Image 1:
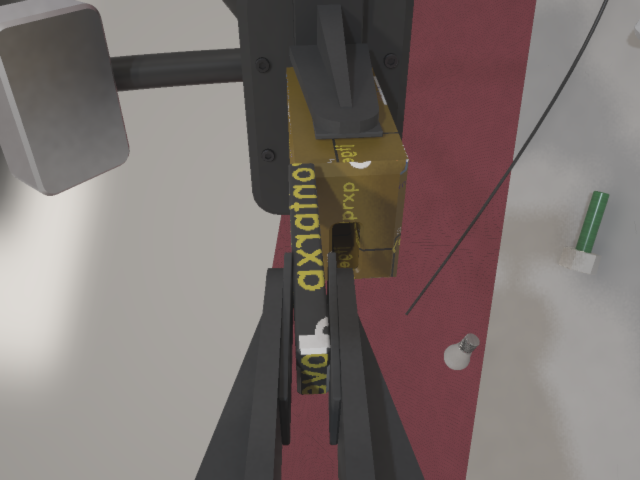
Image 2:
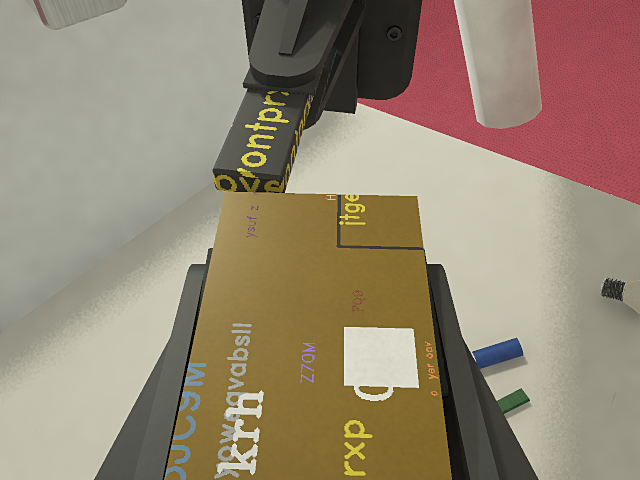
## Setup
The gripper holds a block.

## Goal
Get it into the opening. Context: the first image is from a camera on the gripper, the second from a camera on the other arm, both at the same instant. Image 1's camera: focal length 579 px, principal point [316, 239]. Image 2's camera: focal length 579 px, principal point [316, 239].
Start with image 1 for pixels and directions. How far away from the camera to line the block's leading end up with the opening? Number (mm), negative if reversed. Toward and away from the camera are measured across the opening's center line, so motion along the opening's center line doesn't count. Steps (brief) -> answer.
Image 1: tip at [301, 186], opening at [346, 249]
Image 2: tip at [247, 185], opening at [348, 230]
Let g be the gap along the axis, d the offset away from image 1's camera, and s the offset to the right in image 1
s ≈ -8.6 mm
In image 1 it looks -16.5 mm out along the axis: 0.64 g + 0.77 d + 0.03 s = -16.5
In image 2 it looks 9.1 mm out along the axis: 0.72 g - 0.11 d - 0.68 s = 9.1
Solving: g = 1.1 mm, d = -22.0 mm
So: 22.0

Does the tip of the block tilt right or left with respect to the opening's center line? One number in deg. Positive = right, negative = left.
2

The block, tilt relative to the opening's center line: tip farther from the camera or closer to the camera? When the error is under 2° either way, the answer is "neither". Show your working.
If it were straight, the block would be seen about 33° from end-on
It's seen about 40° from end-on
Its back end leans 40 - 33 = 7° farther from the camera, so its tip points closer to the camera
So: closer

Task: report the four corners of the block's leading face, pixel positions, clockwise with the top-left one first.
[291, 164], [311, 163], [311, 206], [292, 206]

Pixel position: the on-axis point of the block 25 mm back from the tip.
[306, 264]

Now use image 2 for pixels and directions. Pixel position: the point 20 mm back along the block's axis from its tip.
[269, 125]

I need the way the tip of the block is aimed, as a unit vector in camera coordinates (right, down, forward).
[-0.17, 0.73, -0.66]

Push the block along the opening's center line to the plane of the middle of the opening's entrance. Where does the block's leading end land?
[247, 188]

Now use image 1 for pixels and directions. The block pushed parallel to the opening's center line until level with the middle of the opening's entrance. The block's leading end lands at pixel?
[301, 183]

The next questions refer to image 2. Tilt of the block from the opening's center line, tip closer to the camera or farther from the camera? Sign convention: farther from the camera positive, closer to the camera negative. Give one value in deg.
1

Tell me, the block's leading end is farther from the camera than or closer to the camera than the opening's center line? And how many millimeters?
9.6 mm closer

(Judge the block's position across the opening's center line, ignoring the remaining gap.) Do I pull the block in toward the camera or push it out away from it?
Push it out away from the camera, 9.6 mm.
